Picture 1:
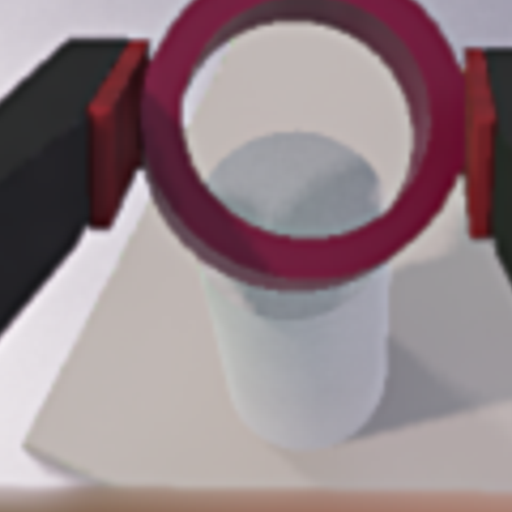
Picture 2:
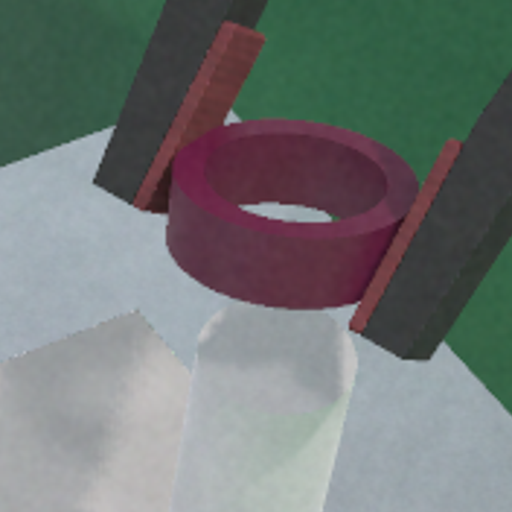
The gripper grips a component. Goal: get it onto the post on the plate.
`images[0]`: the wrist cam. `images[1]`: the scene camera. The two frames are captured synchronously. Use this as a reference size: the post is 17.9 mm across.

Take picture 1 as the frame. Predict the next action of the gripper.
Tilt the component's top 7° left and 12° to the far side, pivoting on its bottom. Shift the component 1.1 mm left and 1.3 mm to the near side. Then guide it straight on.
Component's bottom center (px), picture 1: [296, 135]
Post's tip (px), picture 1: [292, 223]
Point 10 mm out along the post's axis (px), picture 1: [287, 182]
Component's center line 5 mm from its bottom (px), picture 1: [303, 123]
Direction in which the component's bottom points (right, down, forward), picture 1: [-0.20, 0.29, 0.94]
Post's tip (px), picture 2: [276, 354]
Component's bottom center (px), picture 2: [285, 248]
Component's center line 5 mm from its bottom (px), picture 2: [291, 206]
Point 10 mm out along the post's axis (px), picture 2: [290, 290]
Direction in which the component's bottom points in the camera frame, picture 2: [-0.02, 0.79, 0.62]
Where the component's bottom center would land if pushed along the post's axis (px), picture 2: [263, 358]
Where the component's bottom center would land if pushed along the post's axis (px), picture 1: [302, 208]
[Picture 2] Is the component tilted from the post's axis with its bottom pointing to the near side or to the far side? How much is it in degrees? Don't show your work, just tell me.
14° to the near side
